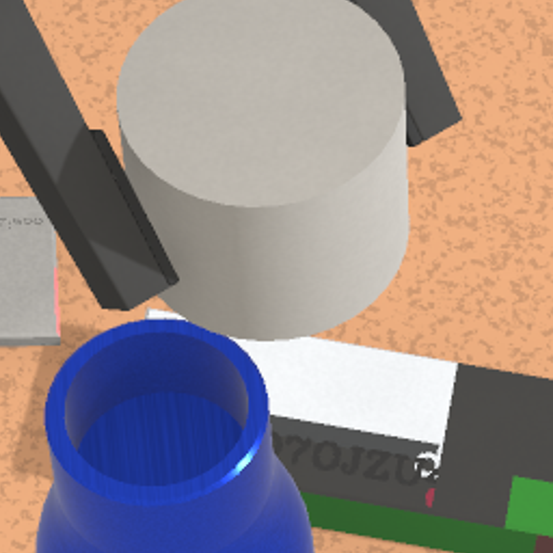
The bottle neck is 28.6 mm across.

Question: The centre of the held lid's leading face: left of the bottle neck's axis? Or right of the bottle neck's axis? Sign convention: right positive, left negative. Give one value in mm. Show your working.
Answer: Leading end at (271, 228), bottle neck at (156, 408)
Gap along the axis ≈ 22.3 mm
Pushed straight on, it lands at (279, 331)
Its miss has a component of 130.4 px right
Scale that way ≈ 7.84 px/mm
Offset = 130.4 / 7.84 = 16.6 mm
Answer: 16.6

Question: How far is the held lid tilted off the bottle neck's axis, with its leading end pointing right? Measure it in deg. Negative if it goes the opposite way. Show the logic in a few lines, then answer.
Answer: Leading end at (271, 228)
20 mm back along its center line: (263, 130)
If it were straight, that would be at (263, 130)
The difference has a component of 0.0 px right
At about 8.35 px/mm, that's 0.0 / 8.35 = 0.0 mm
Its rear end leans asin(0.0 / 20) = 0° that way
Answer: 0

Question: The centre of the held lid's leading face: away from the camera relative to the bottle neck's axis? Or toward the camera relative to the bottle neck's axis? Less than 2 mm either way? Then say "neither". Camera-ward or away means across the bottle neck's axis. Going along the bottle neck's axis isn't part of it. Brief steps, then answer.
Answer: Leading end at (271, 228), bottle neck at (156, 408)
Gap along the axis ≈ 22.3 mm
Pushed straight on, it lands at (279, 331)
Its miss has a component of 63.9 px away from the camera
Scale that way ≈ 6.49 px/mm
Offset = 63.9 / 6.49 = 9.8 mm
Answer: away

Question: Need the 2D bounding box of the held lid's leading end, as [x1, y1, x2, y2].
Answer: [134, 119, 409, 342]

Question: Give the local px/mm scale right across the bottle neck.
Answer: 7.9

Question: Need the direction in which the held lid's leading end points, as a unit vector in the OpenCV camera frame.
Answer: [0.06, 0.60, 0.79]

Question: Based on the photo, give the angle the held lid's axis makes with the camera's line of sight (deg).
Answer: 36°
